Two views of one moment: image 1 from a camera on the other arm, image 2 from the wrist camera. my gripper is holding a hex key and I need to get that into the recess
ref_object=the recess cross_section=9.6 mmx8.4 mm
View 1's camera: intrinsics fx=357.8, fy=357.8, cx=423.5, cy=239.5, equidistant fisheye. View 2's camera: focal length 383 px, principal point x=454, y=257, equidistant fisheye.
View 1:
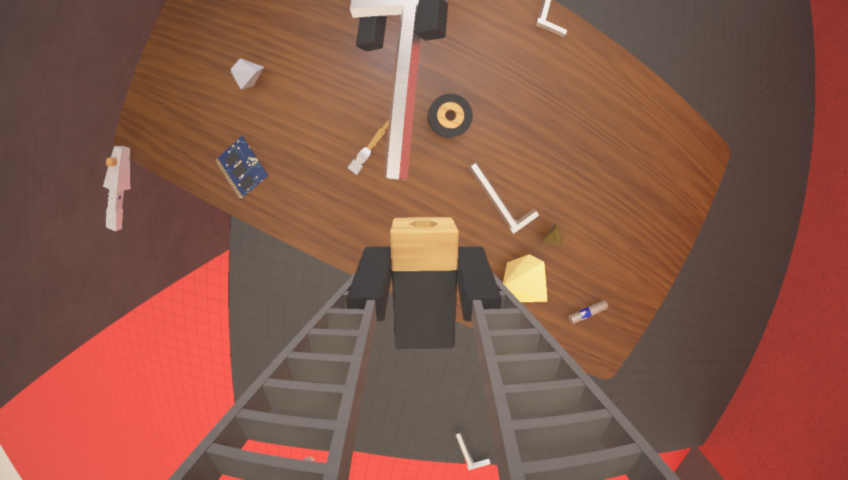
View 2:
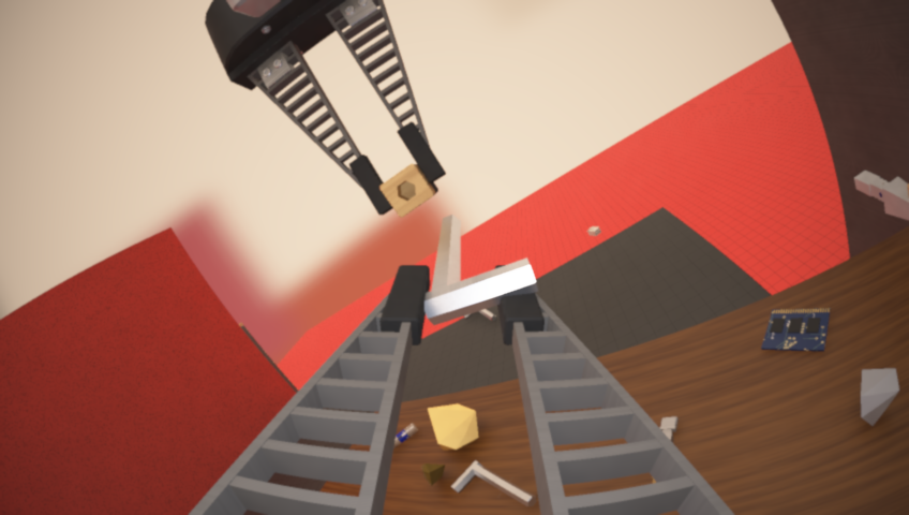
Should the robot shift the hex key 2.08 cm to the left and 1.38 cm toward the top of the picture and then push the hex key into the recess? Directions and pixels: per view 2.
No. Tilt the hex key's rear end 10° toward the top of the picture, pivoting on its leading end. Roll it 13° anticlockwise, as seen from its rear end. Then make that move, and slide it straight in.
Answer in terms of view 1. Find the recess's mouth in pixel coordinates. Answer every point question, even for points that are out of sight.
x=423, y=223
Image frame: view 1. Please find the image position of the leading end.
x=395, y=179
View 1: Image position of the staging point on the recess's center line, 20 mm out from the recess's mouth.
x=423, y=158
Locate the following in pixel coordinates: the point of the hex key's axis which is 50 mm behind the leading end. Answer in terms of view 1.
x=407, y=49
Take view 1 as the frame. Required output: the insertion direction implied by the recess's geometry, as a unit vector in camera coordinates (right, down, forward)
[0.00, 0.96, 0.28]
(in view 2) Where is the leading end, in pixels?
x=450, y=223
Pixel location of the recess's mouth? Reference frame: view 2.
x=406, y=190
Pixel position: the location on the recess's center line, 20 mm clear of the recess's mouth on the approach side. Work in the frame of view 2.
x=399, y=193
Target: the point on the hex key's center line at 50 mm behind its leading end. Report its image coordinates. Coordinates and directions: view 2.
x=446, y=272
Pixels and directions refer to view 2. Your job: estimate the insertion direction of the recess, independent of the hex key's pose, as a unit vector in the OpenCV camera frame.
[0.02, -0.23, 0.97]
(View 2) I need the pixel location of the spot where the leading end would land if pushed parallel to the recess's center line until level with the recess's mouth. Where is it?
x=451, y=220
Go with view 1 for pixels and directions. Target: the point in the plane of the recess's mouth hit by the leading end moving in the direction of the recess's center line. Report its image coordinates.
x=396, y=209
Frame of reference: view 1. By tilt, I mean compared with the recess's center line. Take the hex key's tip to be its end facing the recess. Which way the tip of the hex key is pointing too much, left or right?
It points too much to the left.
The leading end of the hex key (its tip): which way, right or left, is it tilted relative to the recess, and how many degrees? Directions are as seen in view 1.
Left, 5°
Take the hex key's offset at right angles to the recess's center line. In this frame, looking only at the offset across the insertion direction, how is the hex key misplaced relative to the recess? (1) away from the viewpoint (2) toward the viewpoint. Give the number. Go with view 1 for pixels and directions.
1
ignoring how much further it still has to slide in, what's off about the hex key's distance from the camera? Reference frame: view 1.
it's too far
